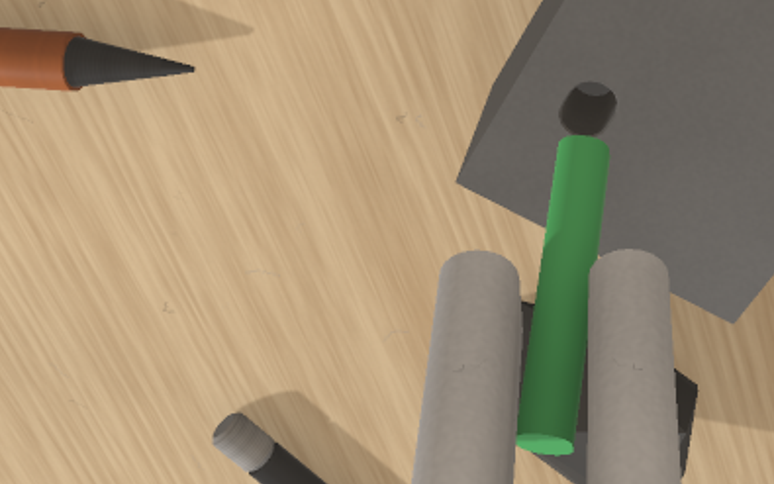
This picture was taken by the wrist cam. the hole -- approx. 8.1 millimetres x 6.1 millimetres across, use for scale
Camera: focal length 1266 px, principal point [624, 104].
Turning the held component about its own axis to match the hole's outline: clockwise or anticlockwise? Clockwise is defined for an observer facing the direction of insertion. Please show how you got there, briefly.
Across its tip, its midline runs from [558, 149] to [609, 153]
Matched to the hole, that would run from [560, 144] to [607, 158]
So it's rolled about 27° anticlockwise
Answer: clockwise

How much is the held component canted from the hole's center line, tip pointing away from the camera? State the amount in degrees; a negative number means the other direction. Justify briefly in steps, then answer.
If it were straight, the held component would be seen about 32° from end-on
It's seen about 63° from end-on
Its back end leans 63 - 32 = 31° further from the camera, so its tip points nearer to the camera
Answer: -31

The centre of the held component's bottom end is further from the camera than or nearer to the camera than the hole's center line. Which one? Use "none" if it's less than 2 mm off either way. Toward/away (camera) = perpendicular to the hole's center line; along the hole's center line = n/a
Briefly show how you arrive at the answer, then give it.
Tip at [584, 151], hole at [588, 110]
Gap along the axis ≈ 14.1 mm
Pushed straight in, it lands at [598, 92]
Its miss has a component of 19.5 px nearer to the camera
Scale that way ≈ 6.91 px/mm
Offset = 19.5 / 6.91 = 2.8 mm
Answer: nearer

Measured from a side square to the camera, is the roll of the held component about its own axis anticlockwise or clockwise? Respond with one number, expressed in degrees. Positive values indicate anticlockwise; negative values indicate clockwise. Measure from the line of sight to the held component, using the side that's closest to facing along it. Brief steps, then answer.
Across its tip, its midline runs from [558, 149] to [609, 153]
Square to the camera, that would run from [558, 148] to [609, 155]
So it's rolled about 6° anticlockwise
Answer: 6

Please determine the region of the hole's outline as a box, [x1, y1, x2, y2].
[560, 82, 616, 136]

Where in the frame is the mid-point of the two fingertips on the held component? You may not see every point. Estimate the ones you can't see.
[555, 291]

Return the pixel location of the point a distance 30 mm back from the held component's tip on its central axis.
[549, 408]

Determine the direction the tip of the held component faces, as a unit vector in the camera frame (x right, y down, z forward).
[0.11, -0.87, 0.49]

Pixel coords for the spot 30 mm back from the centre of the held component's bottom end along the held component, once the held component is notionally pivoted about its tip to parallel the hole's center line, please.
[545, 318]
